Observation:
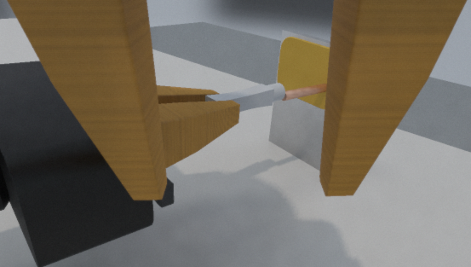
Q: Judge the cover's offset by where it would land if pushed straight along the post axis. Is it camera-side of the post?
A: No.
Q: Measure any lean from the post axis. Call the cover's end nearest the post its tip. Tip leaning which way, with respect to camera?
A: Away from the camera.
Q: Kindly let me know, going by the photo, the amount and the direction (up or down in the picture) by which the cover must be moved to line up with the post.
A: Down, 3.7 mm
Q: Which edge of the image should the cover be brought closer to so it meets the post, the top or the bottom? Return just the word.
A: bottom
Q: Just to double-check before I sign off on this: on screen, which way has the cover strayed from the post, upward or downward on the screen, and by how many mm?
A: Upward, 3.7 mm
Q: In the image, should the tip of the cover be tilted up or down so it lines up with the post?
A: down
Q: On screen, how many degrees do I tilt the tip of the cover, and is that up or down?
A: 1.8°, down
